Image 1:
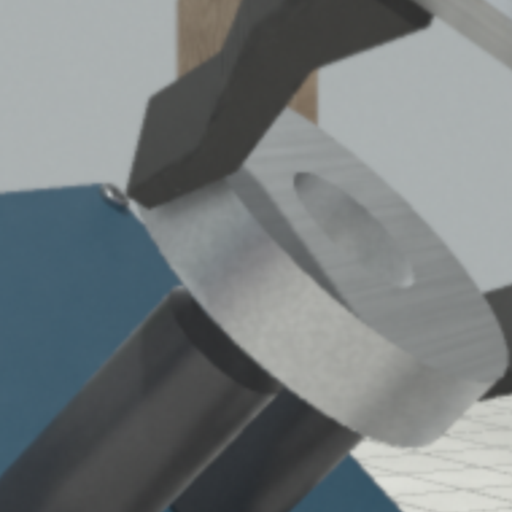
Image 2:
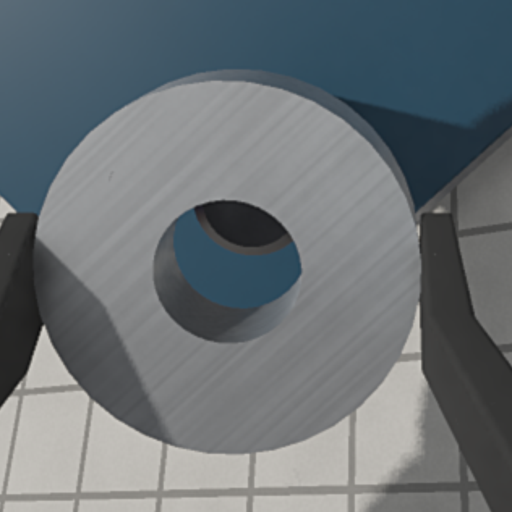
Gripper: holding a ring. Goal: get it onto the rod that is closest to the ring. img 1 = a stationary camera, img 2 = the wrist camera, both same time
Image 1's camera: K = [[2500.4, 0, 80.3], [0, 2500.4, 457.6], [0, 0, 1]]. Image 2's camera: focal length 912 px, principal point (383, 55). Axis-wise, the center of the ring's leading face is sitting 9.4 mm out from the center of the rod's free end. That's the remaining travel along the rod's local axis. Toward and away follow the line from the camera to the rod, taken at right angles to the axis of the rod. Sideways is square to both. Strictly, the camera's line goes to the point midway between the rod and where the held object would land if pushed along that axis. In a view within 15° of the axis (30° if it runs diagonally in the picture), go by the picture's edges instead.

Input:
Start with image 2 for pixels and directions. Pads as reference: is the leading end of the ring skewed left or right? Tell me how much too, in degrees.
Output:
0 deg
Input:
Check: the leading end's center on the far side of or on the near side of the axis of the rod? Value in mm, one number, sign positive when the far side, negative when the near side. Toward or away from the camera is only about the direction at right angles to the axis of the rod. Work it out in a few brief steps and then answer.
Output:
Image 2: leading end at (241, 243), rod at (251, 200)
Image 1: leading end at (289, 296), rod at (235, 329)
Let g be the gap along the axis, d the offset away from image 2's camera, and s the offset to the right in image 2
s ≈ 1.6 mm
In image 2 it looks 6.2 mm out along the axis: 0.3 g + 0.95 d - 0.02 s = 6.2
In image 1 it looks 7.7 mm out along the axis: 0.94 g - 0.34 d + 0.04 s = 7.7
Solving: g = 9.4 mm, d = 3.6 mm
Answer: +3.6
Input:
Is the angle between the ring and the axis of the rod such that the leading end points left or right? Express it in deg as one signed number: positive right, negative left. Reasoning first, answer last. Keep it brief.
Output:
Leading end at (241, 243)
10 mm back along its center line: (230, 266)
If it were straight, that would be at (230, 266)
The difference has a component of 0.0 px left
At about 7.31 px/mm, that's 0.0 / 7.31 = 0.0 mm
Its back end leans asin(0.0 / 10) = 0° that way
Answer: 0
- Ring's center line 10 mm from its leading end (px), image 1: (341, 241)
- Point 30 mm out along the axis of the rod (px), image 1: (391, 165)
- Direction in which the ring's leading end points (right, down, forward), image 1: [-0.62, 0.66, 0.42]
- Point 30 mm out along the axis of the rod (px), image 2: (216, 265)
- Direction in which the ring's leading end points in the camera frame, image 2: [0.00, -0.11, 0.99]
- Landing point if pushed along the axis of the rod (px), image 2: (250, 224)
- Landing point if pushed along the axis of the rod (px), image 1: (241, 346)
